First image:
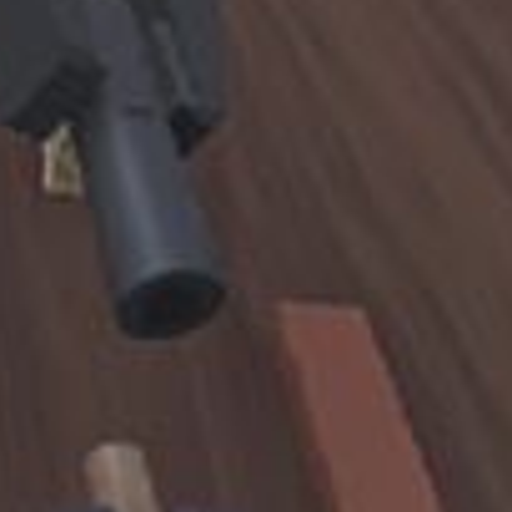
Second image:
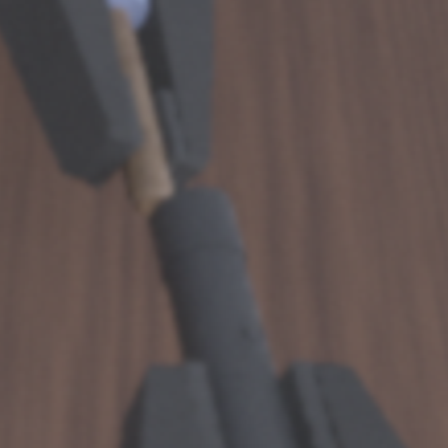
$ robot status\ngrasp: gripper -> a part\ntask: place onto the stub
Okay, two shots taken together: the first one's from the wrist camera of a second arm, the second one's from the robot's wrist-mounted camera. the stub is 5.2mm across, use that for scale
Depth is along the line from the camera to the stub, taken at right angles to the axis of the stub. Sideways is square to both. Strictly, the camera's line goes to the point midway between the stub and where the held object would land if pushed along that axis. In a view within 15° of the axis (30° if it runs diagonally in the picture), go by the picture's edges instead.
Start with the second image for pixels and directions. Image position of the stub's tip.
x=154, y=205
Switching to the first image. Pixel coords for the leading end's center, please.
x=170, y=307
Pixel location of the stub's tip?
x=112, y=455
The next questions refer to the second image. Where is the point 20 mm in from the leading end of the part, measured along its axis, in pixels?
x=221, y=342
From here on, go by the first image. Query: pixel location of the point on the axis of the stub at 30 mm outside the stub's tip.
x=57, y=225
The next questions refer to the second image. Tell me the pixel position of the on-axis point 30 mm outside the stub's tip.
x=196, y=388
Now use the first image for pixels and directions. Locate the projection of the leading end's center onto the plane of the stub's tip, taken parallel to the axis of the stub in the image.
x=196, y=394
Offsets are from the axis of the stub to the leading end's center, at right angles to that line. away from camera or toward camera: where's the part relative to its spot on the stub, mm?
toward camera, 5.9 mm
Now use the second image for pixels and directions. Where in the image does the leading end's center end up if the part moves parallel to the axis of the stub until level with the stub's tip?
x=173, y=152
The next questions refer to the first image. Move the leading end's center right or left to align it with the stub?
Left
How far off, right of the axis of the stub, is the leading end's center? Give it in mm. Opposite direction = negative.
7.9
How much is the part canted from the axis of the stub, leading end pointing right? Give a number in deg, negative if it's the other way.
0
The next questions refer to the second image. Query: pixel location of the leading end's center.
x=188, y=211
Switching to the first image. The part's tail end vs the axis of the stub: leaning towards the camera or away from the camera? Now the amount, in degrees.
0°
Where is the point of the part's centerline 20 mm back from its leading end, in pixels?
x=126, y=158
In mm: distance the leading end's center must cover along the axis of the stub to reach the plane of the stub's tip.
10.2 mm
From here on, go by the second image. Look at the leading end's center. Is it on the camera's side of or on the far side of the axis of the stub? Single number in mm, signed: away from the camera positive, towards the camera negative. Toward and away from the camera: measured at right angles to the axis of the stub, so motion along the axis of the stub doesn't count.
-9.2
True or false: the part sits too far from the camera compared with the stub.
False
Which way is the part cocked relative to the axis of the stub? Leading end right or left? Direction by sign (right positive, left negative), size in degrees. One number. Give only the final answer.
0
